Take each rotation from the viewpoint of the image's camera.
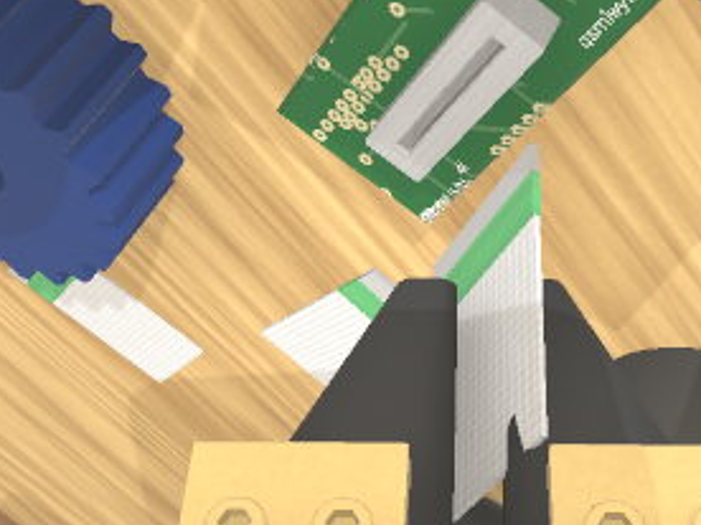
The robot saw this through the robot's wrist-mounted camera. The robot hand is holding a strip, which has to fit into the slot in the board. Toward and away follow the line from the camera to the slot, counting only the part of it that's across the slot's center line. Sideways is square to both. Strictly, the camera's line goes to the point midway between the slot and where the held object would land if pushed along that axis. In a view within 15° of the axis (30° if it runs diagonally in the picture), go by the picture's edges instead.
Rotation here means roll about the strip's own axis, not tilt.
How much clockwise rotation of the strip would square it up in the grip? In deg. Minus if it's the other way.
-29
